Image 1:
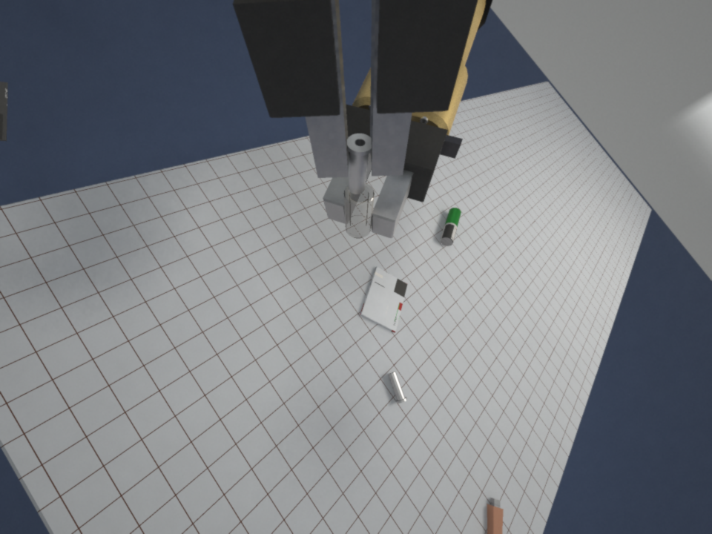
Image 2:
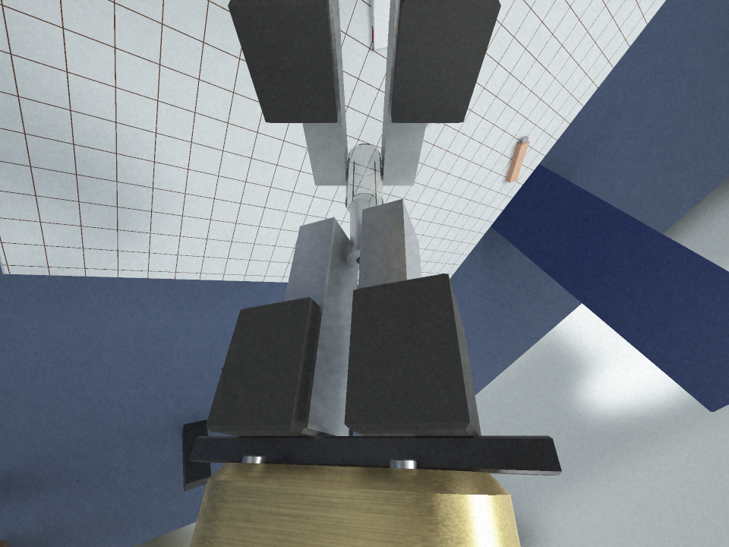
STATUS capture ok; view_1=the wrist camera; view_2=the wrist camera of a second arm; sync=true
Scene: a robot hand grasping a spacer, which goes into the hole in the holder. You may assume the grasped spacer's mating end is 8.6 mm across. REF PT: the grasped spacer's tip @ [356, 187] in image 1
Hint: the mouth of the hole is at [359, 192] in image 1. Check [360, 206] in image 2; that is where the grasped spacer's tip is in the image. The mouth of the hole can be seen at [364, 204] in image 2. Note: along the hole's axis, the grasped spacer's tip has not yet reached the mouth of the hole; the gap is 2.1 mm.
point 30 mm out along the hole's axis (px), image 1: [360, 146]
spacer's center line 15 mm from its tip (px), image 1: [358, 166]
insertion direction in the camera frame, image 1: [-0.01, 0.45, 0.89]
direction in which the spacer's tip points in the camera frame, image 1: [-0.05, 0.45, 0.89]
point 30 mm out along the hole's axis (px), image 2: [364, 261]
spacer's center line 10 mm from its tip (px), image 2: [361, 223]
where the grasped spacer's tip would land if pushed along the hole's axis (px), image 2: [360, 202]
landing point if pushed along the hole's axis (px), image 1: [356, 190]
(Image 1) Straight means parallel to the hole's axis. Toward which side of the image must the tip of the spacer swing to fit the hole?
Right
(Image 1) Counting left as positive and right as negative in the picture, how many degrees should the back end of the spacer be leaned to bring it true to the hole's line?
2°
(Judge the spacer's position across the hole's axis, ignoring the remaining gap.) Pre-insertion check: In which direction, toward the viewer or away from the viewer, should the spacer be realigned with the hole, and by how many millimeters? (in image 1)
Toward the viewer, 1 mm
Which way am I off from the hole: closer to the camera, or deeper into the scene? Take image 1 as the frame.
Deeper into the scene.
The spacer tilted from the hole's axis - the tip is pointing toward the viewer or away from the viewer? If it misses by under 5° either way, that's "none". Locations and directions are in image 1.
none
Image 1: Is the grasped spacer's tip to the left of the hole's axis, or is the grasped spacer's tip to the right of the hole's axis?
left
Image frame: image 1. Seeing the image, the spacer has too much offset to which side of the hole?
The left
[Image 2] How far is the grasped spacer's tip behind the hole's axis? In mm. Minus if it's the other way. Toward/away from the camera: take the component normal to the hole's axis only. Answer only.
-1
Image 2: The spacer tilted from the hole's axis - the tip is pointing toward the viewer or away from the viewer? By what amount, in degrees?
1° away
